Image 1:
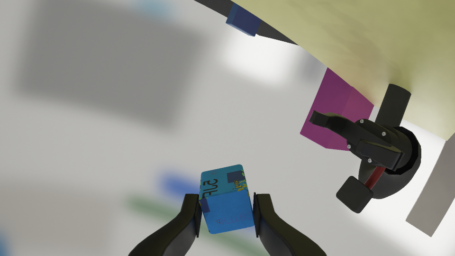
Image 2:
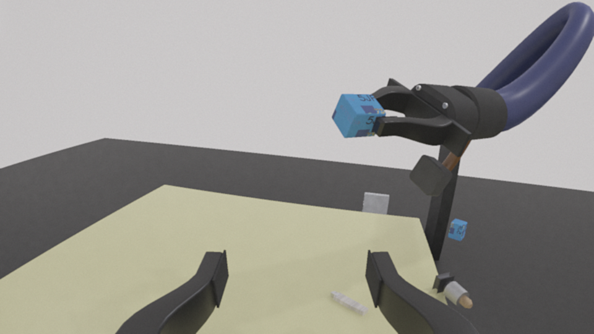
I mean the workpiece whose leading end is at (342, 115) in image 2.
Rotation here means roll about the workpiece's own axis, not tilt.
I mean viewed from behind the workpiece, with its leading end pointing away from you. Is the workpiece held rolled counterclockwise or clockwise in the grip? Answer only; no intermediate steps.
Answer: Counterclockwise

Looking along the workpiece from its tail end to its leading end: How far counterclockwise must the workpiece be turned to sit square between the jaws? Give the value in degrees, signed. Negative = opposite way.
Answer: -12.0

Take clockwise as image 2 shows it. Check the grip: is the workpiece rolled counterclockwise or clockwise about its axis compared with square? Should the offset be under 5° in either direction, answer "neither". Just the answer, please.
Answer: Clockwise

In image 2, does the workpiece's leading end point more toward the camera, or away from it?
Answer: Toward

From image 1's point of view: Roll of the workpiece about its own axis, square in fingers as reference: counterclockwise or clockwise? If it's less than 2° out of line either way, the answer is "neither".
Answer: Counterclockwise
